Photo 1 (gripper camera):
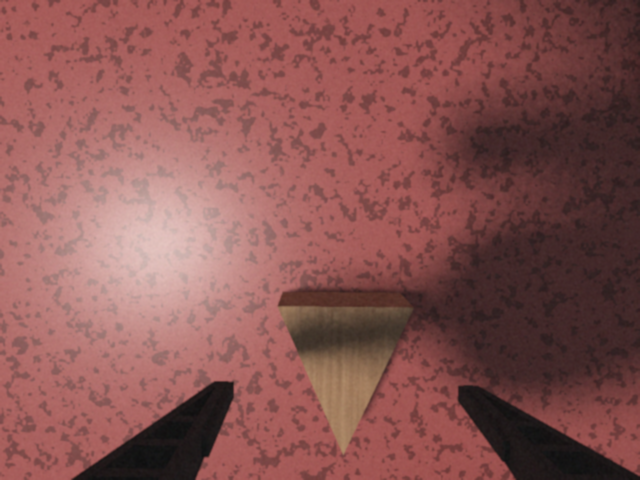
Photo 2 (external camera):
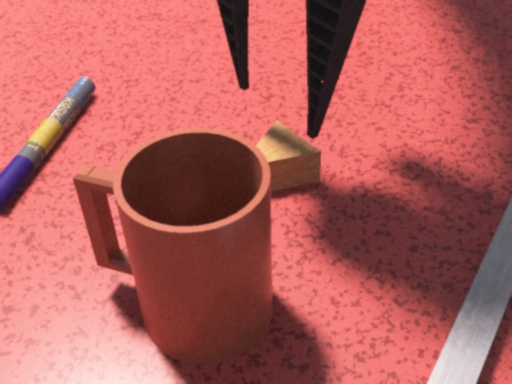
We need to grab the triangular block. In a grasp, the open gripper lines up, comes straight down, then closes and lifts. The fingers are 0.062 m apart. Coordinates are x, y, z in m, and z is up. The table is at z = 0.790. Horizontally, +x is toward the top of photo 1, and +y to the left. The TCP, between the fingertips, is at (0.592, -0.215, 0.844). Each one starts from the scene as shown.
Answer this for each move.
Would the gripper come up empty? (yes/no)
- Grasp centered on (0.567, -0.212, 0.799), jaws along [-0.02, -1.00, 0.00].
no
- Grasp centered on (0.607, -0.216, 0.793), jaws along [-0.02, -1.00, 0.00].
no
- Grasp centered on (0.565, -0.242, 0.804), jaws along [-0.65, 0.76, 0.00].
yes
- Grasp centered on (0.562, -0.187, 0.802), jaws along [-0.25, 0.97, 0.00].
yes
